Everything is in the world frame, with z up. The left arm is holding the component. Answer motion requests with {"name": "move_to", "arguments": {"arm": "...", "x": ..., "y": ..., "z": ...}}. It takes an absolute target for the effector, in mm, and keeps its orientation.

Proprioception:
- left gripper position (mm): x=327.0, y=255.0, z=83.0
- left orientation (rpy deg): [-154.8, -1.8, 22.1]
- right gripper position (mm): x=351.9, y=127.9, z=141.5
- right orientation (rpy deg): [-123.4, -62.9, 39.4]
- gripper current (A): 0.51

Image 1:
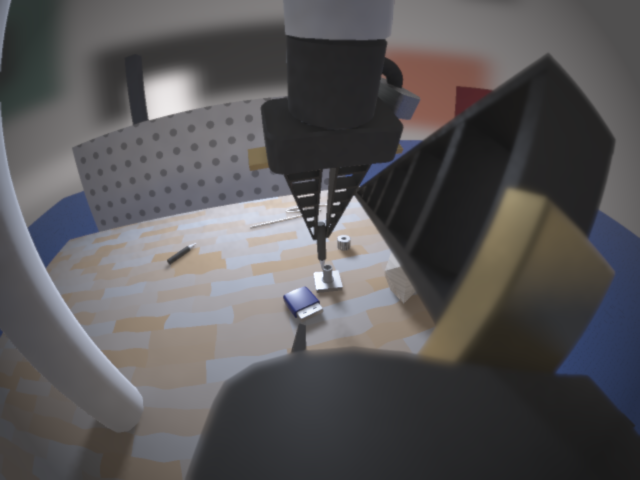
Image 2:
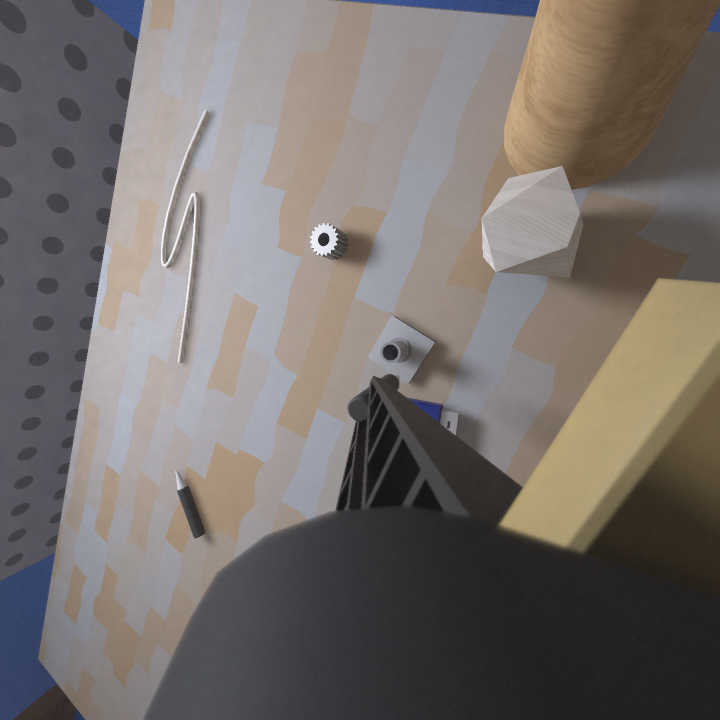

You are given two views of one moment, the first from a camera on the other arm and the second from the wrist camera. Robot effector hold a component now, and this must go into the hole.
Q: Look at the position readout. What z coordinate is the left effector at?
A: 83.0
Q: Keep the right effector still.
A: {"name": "move_to", "arguments": {"arm": "right", "x": 351.9, "y": 127.9, "z": 141.5}}
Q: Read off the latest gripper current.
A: 0.51 A
